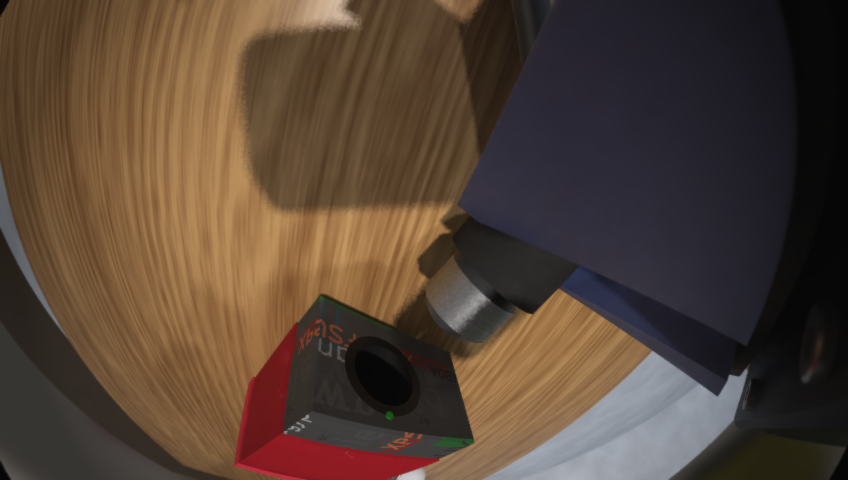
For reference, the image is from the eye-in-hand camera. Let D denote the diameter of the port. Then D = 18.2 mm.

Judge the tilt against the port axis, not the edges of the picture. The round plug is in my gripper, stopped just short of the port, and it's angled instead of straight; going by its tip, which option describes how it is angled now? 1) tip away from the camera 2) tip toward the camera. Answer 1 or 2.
2
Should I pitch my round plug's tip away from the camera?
Yes.
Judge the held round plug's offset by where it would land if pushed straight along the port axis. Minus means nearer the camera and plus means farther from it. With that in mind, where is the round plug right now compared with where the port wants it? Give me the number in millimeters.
-0.7 mm
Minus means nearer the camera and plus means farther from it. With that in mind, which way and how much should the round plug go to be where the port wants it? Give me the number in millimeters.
+0.7 mm
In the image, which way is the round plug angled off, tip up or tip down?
Tip down
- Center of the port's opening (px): (384, 374)
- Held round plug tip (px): (449, 319)
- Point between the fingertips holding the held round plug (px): (517, 242)
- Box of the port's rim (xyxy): [354, 344, 412, 406]
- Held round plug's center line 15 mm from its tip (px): (498, 269)
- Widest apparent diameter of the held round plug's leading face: 56 px
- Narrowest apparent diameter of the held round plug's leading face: 22 px
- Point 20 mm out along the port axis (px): (437, 332)
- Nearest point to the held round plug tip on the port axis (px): (452, 320)
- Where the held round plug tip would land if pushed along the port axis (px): (381, 373)
